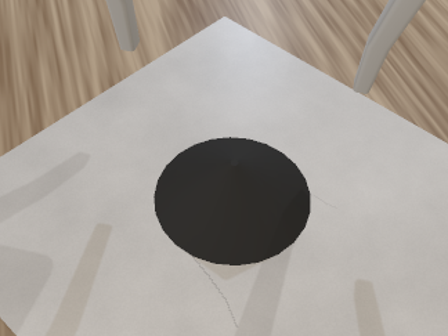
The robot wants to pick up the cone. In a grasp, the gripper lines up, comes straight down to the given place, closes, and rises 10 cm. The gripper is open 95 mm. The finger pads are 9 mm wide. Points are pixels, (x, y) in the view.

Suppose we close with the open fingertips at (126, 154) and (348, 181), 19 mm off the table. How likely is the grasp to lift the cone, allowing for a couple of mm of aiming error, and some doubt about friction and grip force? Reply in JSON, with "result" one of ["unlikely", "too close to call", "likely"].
{"result": "unlikely"}
